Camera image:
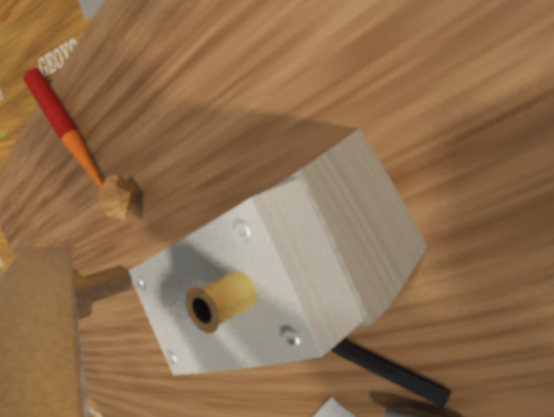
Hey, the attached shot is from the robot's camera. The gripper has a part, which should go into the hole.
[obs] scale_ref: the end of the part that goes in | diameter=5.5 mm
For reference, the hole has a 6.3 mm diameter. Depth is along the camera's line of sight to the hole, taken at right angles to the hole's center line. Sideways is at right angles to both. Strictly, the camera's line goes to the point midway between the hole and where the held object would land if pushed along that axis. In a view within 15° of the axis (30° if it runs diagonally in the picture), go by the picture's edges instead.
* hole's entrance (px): [201, 310]
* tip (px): [126, 276]
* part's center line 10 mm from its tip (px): [84, 291]
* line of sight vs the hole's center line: 56 degrees
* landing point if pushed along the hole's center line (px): [169, 260]
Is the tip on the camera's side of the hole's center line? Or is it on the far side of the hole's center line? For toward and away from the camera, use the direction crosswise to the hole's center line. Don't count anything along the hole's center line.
far side
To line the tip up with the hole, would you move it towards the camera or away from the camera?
towards
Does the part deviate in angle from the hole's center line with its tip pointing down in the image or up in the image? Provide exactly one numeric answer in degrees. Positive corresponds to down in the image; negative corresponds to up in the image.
+2
